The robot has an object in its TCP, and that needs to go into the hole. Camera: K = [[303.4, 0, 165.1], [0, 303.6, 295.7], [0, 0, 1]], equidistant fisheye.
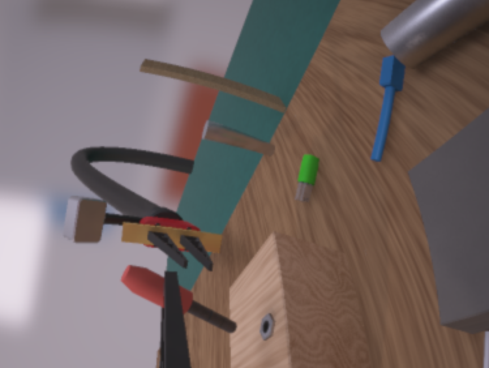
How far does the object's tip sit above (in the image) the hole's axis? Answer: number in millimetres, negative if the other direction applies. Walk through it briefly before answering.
Leading end at (234, 328), hole at (265, 326)
Gap along the axis ≈ 17.3 mm
Pushed straight in, it lands at (264, 333)
Its miss has a component of 6.6 px toward the bottom of the picture
Scale that way ≈ 1.94 px/mm
Offset = 6.6 / 1.94 = 3.4 mm
So: -3.4
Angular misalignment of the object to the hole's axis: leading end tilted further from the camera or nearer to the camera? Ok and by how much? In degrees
further, 13 degrees
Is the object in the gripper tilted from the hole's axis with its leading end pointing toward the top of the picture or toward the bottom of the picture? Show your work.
Leading end at (234, 328)
50 mm back along its center line: (147, 284)
If it were straight, that would be at (134, 312)
The difference has a component of 28.9 px toward the top of the picture
At about 2.23 px/mm, that's 28.9 / 2.23 = 13.0 mm
Its tail end leans asin(13.0 / 50) = 15° that way, so its leading end points toward the bottom of the picture
So: down
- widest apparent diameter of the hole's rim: 13 px
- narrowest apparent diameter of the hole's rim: 6 px
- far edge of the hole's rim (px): (262, 326)
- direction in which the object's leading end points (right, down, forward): [0.84, 0.42, 0.35]
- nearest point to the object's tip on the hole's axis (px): (235, 321)
